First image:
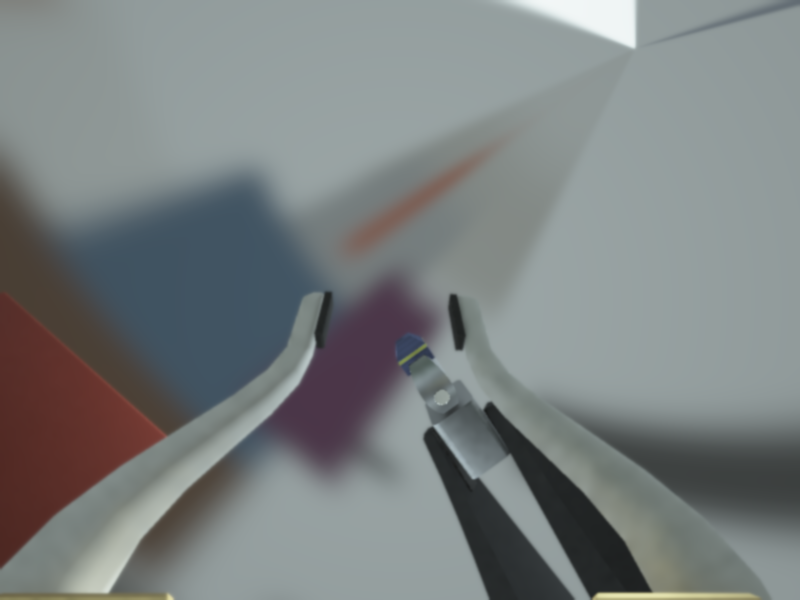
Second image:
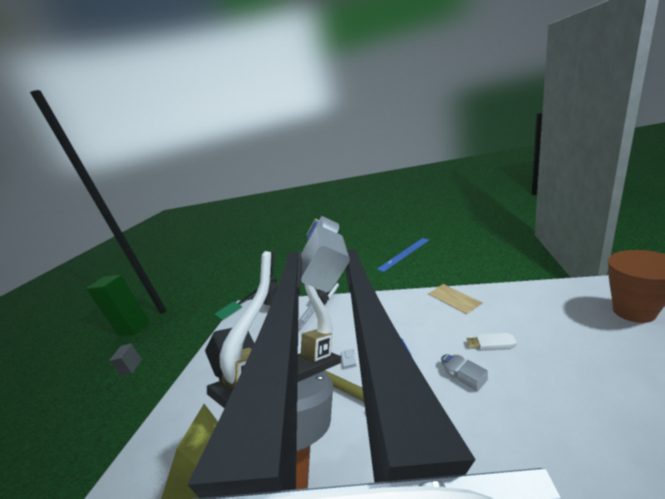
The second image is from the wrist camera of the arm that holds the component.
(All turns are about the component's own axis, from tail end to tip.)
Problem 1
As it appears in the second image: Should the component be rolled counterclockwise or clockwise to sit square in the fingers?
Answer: counterclockwise
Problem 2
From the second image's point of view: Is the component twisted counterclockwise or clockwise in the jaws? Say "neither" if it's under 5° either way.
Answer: clockwise
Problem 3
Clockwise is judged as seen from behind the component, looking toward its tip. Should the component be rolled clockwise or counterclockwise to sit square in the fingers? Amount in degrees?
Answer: counterclockwise, 31°
